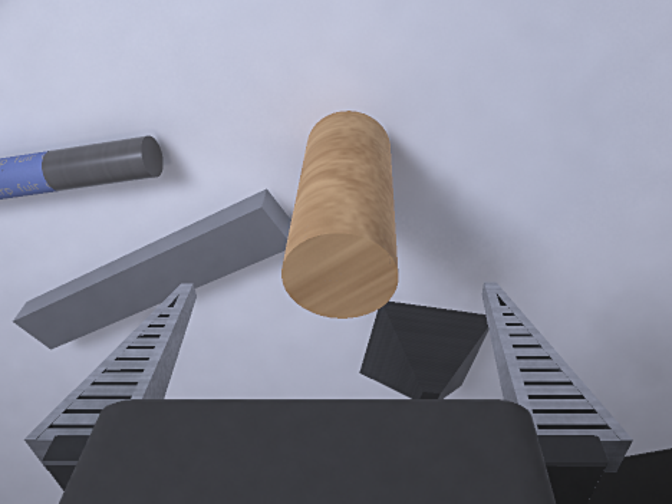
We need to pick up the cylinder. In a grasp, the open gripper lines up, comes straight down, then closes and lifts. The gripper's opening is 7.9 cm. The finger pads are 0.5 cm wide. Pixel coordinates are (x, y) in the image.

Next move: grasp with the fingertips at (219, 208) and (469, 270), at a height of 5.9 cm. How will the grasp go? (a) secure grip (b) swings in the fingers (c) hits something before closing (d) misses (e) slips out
a
